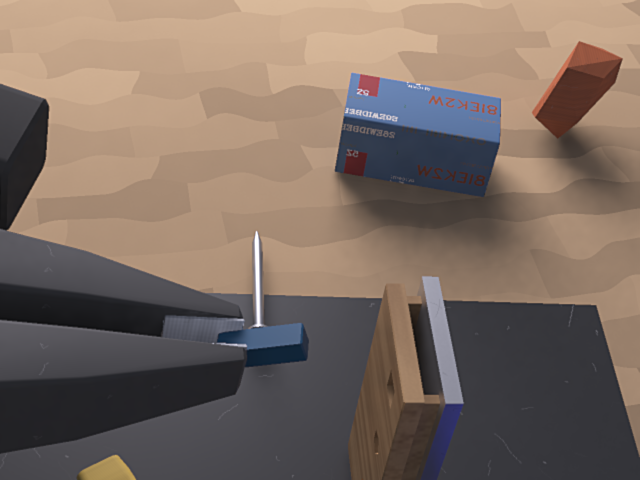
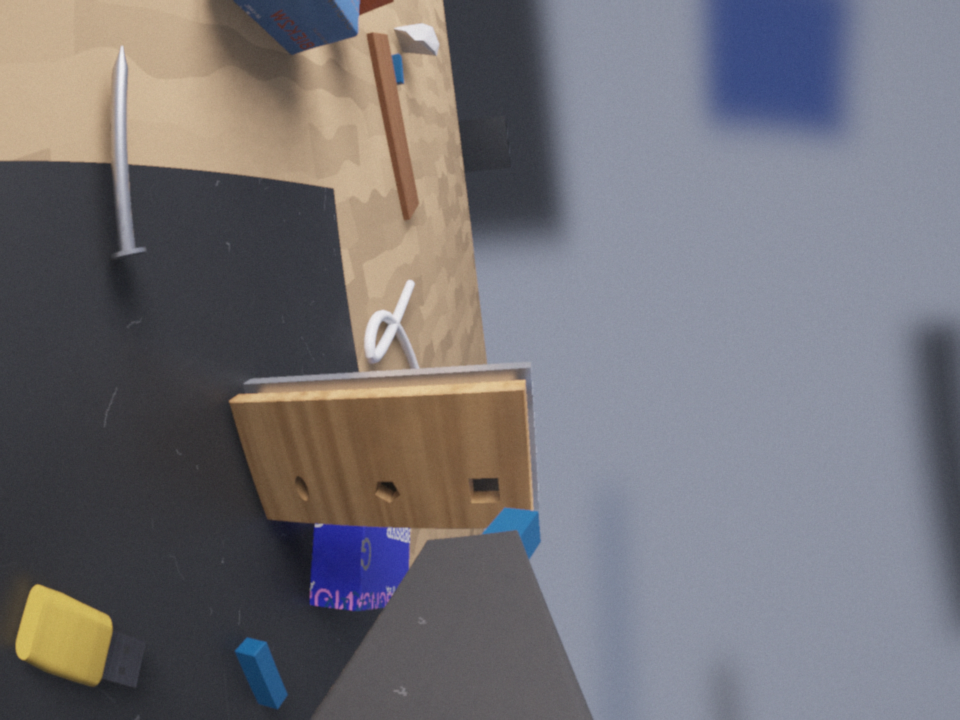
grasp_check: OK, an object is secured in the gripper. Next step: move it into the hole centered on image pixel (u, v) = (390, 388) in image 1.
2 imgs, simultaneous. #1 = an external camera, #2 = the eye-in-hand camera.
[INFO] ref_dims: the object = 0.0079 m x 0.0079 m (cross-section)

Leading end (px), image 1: (305, 341)
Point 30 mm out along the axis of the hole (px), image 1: (289, 388)
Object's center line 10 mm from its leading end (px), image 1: (272, 345)
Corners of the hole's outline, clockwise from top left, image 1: (391, 369), (394, 392), (390, 408), (386, 385)
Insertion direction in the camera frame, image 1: [0.99, 0.02, 0.14]
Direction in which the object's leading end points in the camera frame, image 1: [0.98, -0.13, -0.18]
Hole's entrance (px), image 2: (484, 490)
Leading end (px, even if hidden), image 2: (523, 523)
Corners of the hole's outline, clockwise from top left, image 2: (468, 478), (498, 477), (500, 502), (471, 502)
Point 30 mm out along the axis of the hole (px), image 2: (471, 562)
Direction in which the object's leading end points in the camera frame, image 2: [0.44, -0.20, 0.88]
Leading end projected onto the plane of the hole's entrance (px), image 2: (525, 464)
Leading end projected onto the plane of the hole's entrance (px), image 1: (393, 342)

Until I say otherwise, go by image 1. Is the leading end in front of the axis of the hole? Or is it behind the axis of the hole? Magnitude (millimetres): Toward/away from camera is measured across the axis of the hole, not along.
4.8 mm in front

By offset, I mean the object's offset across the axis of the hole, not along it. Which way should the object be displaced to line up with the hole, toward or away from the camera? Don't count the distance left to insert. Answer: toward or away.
away

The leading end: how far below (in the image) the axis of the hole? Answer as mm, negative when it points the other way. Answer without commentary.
-13.7

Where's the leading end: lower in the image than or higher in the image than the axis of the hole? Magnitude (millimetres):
13.7 mm higher

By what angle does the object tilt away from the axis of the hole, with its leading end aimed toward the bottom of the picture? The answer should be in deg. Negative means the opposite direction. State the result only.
-6

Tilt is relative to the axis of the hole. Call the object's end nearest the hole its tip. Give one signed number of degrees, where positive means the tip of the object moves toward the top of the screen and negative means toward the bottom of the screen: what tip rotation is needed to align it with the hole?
-6

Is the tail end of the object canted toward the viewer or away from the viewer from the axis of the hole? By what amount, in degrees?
20° away

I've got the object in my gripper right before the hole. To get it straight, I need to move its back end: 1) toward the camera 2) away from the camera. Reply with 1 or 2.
1

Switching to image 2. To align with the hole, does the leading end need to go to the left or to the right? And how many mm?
10.5 mm left
